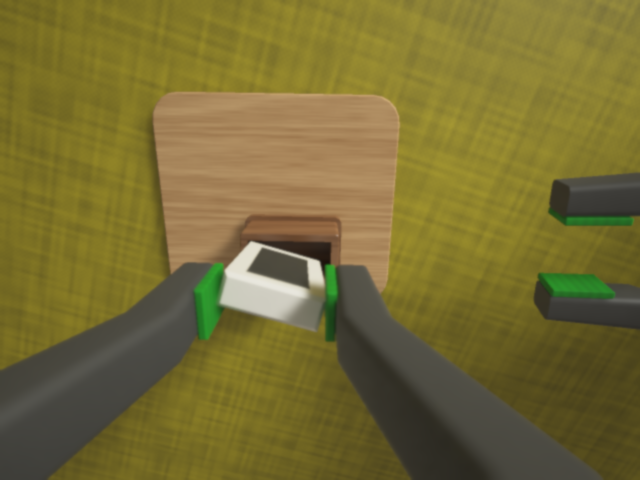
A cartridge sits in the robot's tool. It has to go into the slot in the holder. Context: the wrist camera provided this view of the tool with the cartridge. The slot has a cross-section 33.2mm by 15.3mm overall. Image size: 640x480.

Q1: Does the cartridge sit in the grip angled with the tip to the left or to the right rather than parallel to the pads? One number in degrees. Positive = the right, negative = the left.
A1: -3

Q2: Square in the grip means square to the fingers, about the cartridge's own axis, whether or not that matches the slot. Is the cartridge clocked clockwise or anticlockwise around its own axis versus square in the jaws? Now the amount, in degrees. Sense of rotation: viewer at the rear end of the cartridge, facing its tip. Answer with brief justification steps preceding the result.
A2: Across its tip, its midline runs from (251, 253) to (312, 271)
Square in the fingers, that would run from (249, 262) to (314, 262)
So it's rolled about 16° clockwise
So: 16° clockwise

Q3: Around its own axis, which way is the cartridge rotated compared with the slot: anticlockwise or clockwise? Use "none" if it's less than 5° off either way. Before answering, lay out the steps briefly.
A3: Across its tip, its midline runs from (251, 253) to (312, 271)
Matched to the slot, that would run from (249, 262) to (314, 262)
So it's rolled about 16° clockwise
So: Clockwise

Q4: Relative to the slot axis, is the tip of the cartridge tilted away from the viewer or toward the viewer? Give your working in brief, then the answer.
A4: Tip at (282, 262)
30 mm back along its center line: (276, 283)
If it were straight, that would be at (272, 297)
The difference has a component of 14.3 px toward the viewer
At about 2.94 px/mm, that's 14.3 / 2.94 = 4.9 mm
Its rear end leans asin(4.9 / 30) = 9° that way, so its tip points away from the viewer
So: Away

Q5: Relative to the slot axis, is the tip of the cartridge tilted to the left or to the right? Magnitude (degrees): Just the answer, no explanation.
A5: 1° left

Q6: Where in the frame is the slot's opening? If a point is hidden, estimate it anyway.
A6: (289, 259)

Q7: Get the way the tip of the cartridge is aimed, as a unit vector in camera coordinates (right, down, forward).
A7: [-0.05, -0.15, 0.99]

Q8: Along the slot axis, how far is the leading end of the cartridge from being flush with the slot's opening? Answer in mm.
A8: 3.6 mm

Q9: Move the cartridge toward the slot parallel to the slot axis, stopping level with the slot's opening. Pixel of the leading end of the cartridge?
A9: (283, 259)
